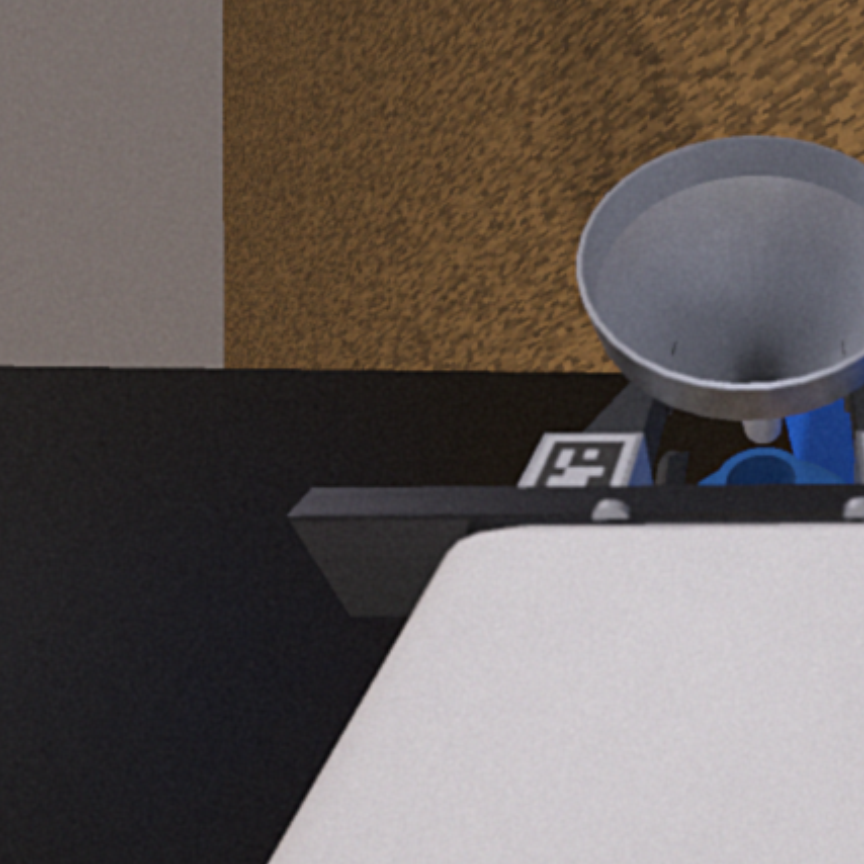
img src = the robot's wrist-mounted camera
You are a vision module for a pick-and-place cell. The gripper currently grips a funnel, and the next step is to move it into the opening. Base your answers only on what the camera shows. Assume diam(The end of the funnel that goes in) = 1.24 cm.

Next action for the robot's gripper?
Tilt the funnel's rear end 23 degrees to the far side, pivoting on its tip. Then push it straight in.
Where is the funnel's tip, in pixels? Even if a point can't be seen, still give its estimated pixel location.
[763, 426]
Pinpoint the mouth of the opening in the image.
[760, 479]
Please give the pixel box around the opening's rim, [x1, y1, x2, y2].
[725, 455, 795, 506]
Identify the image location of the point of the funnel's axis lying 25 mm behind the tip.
[760, 377]
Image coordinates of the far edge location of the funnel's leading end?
[761, 410]
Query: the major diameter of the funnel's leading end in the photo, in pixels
37
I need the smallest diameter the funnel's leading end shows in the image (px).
33
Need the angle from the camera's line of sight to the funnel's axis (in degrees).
27
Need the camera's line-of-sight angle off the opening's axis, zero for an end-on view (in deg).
45
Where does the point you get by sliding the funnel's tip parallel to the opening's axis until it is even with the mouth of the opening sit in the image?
[768, 480]
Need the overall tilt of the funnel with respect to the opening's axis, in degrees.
23
